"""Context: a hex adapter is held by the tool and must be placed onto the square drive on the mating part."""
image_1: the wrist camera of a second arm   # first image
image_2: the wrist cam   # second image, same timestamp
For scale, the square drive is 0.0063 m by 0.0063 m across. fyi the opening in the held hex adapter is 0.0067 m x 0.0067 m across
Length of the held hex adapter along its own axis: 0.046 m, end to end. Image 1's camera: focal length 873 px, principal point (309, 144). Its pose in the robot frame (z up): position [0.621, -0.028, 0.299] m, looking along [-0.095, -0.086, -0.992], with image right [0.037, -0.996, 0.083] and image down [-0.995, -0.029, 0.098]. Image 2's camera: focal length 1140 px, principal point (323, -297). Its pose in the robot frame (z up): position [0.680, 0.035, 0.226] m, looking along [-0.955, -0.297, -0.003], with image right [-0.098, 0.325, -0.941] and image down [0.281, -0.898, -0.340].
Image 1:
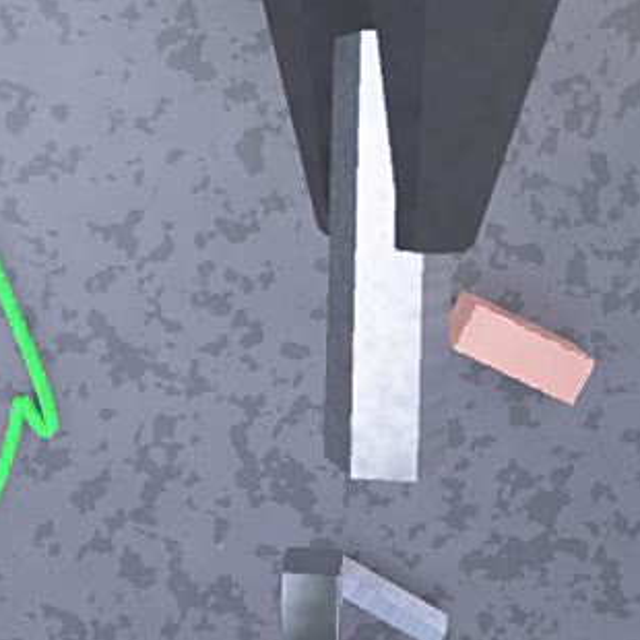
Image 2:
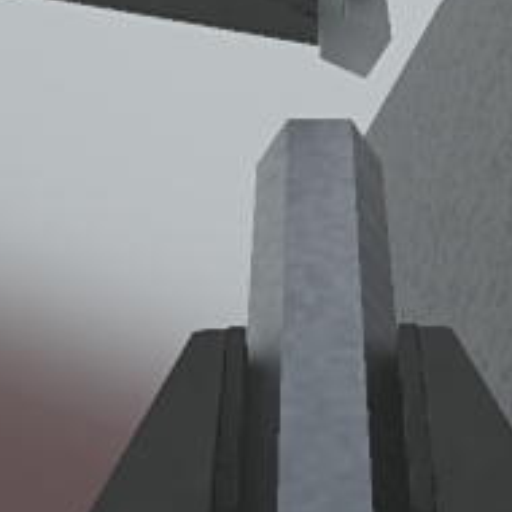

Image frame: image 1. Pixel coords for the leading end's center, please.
(384, 463)

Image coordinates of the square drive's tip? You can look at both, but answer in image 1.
(313, 561)

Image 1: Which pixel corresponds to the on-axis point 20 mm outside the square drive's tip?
(318, 376)

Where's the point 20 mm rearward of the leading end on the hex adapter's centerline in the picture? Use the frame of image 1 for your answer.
(389, 276)

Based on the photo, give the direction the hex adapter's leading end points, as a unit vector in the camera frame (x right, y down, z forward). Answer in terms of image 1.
[-0.03, 1.00, -0.02]

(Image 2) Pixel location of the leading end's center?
(319, 161)

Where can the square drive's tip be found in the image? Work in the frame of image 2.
(355, 47)

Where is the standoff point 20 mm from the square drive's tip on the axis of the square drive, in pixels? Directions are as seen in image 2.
(363, 172)

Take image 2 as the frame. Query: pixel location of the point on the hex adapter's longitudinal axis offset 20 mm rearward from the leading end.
(321, 318)

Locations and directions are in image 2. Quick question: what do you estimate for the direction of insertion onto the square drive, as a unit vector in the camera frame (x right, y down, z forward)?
[-0.01, -0.32, 0.95]

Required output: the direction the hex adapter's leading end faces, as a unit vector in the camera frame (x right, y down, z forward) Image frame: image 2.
[-0.01, -0.32, 0.95]

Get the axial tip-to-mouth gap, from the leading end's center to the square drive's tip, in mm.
11.2 mm

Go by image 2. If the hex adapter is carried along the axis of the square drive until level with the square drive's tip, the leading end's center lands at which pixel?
(318, 93)

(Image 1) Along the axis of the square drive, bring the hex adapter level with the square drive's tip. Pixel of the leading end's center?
(382, 568)

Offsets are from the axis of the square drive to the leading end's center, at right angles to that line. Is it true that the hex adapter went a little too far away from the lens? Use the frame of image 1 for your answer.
No

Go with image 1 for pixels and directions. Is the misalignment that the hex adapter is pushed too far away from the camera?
No

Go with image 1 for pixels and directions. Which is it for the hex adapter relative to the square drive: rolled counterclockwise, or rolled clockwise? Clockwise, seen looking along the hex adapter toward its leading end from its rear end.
clockwise

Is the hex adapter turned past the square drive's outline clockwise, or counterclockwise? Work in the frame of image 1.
clockwise

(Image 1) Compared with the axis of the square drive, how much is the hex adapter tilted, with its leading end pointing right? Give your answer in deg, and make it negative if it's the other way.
0
